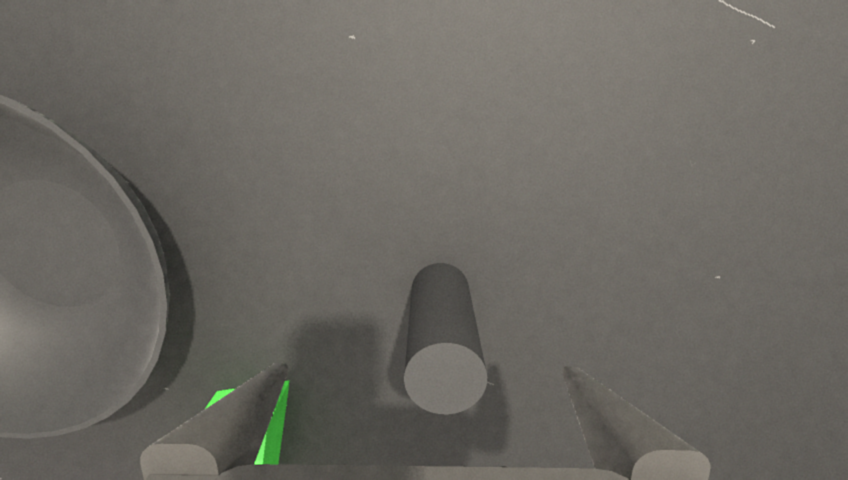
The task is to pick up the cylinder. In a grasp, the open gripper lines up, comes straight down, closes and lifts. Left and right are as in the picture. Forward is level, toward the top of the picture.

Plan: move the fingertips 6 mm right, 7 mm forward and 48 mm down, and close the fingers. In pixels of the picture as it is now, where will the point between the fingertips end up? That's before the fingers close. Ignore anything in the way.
(440, 294)

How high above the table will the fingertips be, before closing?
55 mm

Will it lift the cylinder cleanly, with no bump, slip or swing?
No
